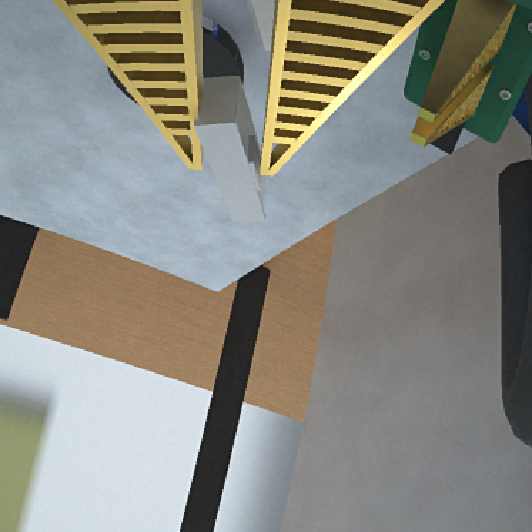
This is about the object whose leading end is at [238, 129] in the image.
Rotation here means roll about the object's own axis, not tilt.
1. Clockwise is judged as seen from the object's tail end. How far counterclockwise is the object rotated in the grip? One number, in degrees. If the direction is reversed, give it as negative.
13

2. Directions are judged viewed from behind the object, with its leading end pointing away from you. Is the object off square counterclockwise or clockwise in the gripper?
Counterclockwise

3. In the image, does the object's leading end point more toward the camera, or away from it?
Away
